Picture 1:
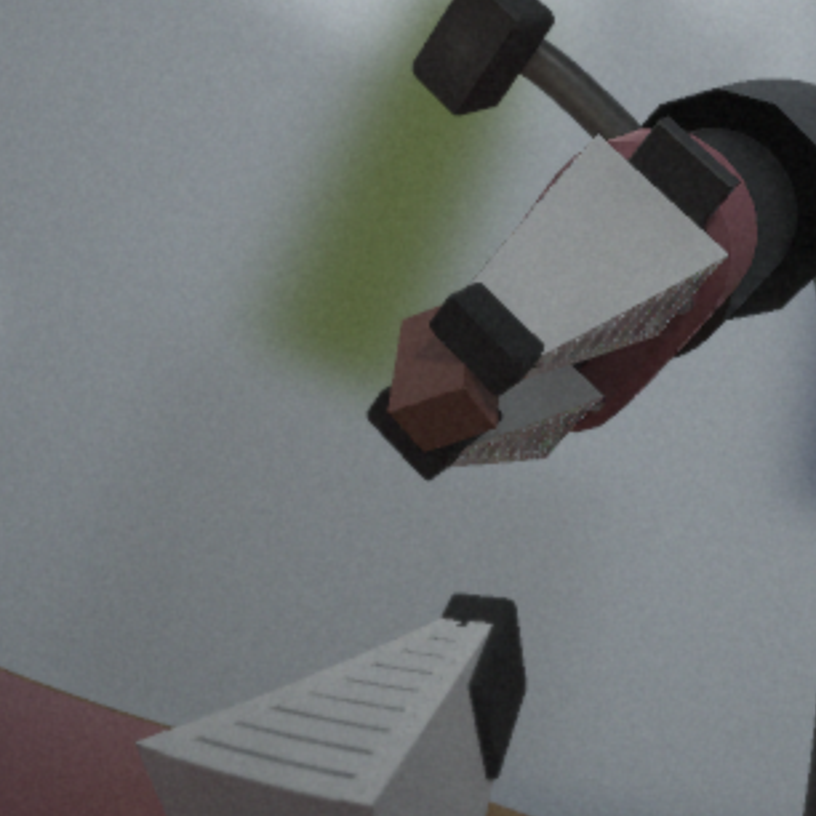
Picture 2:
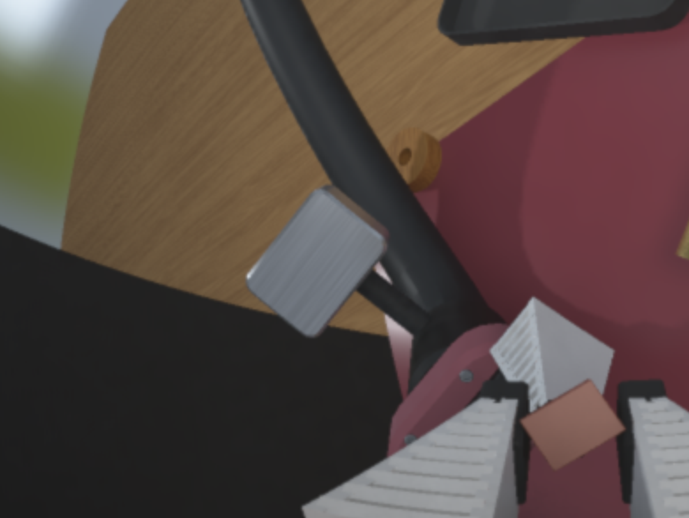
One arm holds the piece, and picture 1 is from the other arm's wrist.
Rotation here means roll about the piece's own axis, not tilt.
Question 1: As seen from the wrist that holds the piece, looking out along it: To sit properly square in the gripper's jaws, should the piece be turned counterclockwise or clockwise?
Clockwise
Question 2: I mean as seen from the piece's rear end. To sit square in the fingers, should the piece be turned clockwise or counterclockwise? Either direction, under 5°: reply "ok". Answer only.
Clockwise
